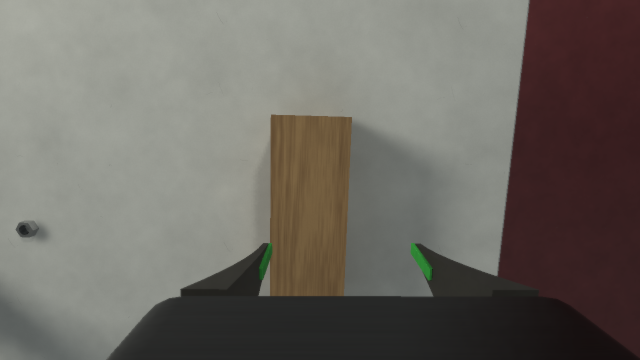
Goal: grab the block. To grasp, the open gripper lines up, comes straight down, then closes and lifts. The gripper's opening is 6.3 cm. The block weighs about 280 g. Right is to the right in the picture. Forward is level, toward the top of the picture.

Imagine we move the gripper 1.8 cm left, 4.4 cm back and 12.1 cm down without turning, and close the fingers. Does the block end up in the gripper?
Yes.

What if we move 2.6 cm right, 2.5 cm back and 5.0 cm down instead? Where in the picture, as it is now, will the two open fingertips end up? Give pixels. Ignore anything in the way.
[327, 256] and [431, 257]

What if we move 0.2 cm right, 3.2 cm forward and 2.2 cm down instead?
[281, 171] and [407, 171]

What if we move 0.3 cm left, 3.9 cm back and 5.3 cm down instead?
[279, 276] and [381, 276]

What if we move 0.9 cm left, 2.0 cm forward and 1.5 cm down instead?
[257, 196] and [386, 196]
